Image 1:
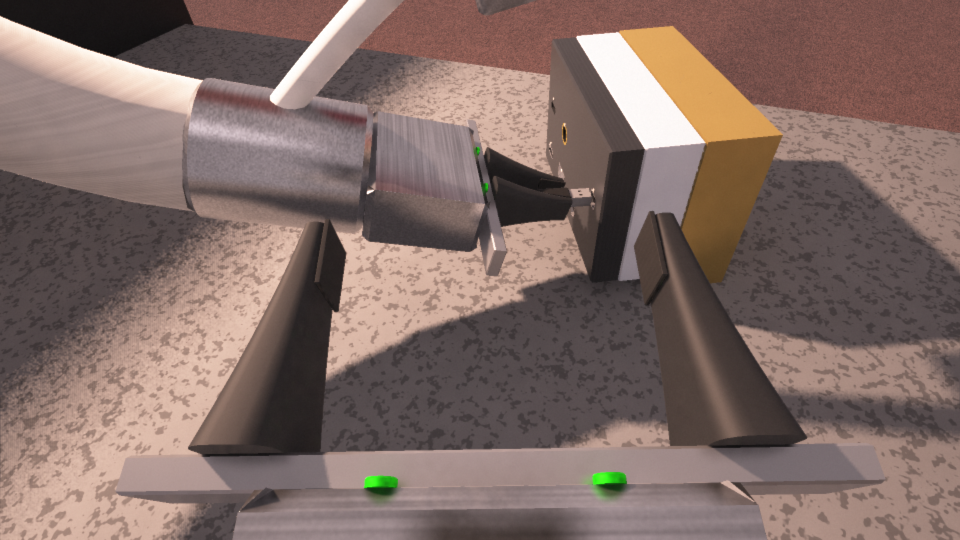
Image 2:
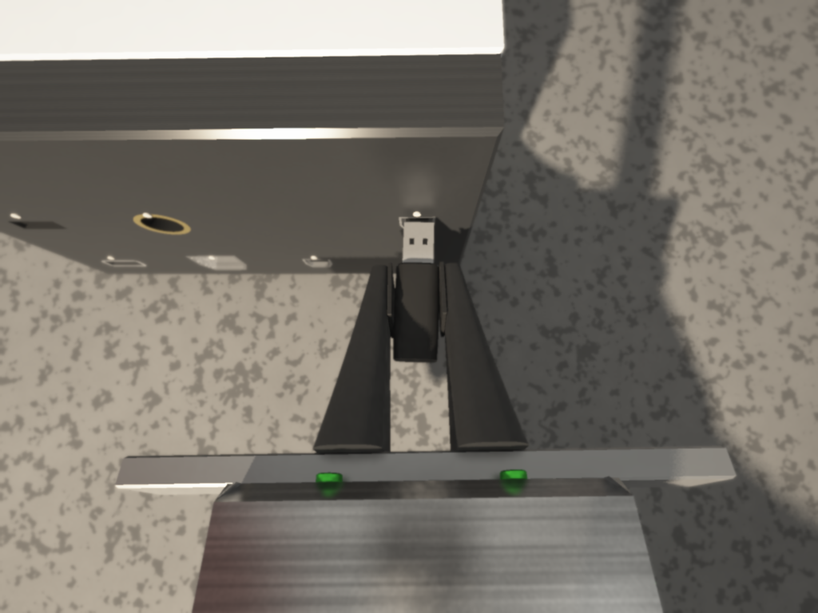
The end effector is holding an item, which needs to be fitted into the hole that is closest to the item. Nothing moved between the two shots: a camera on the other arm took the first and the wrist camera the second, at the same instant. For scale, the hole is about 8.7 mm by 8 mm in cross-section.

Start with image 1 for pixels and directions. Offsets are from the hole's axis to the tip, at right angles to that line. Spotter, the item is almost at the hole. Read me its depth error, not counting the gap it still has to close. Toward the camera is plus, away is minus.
+2.1 mm

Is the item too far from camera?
No
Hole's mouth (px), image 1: (592, 200)
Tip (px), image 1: (589, 197)
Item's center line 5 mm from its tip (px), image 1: (580, 198)
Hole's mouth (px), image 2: (417, 223)
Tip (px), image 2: (419, 227)
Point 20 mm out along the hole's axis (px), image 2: (416, 291)
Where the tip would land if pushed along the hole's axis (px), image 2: (419, 220)
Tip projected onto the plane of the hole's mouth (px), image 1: (593, 197)
